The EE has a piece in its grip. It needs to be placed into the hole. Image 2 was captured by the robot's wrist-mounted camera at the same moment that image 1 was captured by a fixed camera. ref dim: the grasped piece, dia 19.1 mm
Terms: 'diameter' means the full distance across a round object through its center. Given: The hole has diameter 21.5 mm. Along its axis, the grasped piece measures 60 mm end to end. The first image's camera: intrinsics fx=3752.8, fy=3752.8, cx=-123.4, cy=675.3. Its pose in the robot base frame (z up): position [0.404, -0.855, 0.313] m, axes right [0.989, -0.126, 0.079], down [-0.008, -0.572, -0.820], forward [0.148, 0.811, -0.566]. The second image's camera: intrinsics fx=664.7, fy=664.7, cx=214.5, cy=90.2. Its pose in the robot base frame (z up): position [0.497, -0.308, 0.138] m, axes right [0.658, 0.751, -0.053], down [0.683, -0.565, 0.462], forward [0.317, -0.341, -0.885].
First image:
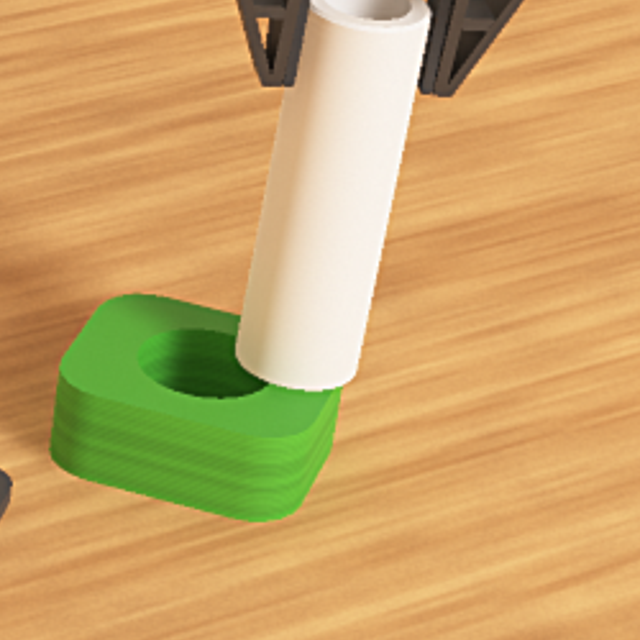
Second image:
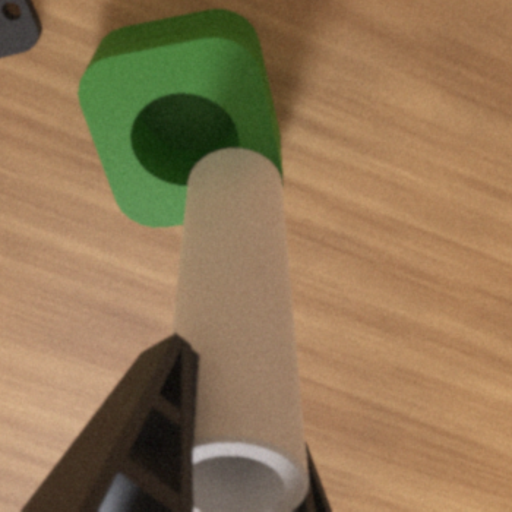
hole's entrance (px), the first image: (205, 363)
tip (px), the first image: (295, 358)
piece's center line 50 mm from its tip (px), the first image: (354, 66)
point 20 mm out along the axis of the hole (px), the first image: (222, 249)
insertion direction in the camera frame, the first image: [-0.08, 0.82, 0.57]
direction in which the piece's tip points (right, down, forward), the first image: [-0.11, 0.82, 0.56]
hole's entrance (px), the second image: (184, 141)
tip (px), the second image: (234, 187)
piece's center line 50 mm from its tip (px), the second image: (232, 410)
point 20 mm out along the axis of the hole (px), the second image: (173, 203)
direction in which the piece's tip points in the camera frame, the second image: [0.03, -0.48, 0.87]
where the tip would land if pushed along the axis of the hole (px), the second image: (235, 186)
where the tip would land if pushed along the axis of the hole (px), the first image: (295, 361)
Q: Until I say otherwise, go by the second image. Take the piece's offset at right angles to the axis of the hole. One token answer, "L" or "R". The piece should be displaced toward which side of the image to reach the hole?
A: L
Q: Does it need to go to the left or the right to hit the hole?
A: left
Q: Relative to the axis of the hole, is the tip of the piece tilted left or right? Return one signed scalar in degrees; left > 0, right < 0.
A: 1
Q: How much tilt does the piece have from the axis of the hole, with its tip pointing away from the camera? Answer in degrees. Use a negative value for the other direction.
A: -1
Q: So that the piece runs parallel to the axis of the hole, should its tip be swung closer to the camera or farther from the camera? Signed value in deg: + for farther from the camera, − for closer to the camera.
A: 1
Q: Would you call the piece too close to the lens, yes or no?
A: No
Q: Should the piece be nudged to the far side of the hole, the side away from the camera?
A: No
